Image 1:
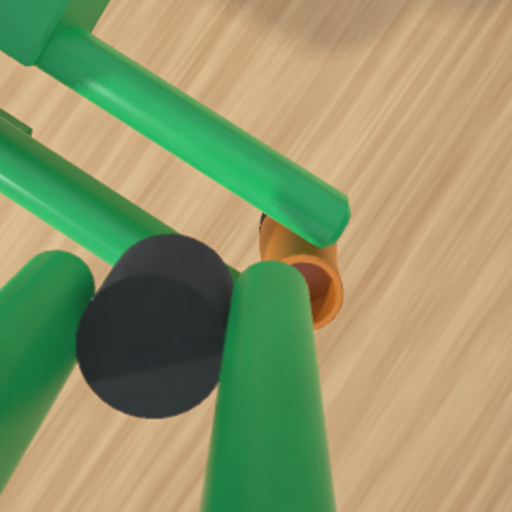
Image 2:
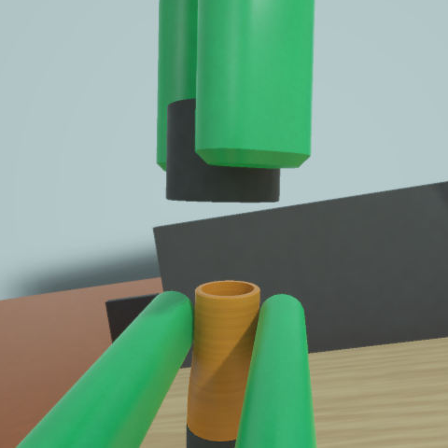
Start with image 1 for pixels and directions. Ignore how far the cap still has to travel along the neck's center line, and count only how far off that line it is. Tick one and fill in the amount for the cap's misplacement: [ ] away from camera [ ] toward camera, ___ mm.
Toward camera, 9.2 mm
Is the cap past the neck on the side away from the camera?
No
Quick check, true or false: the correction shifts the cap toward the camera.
False
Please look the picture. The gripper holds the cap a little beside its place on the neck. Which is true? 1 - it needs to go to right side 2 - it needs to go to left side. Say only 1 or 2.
1
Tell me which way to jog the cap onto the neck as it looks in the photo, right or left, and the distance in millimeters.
Right, 27.2 millimeters
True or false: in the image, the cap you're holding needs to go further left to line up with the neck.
False
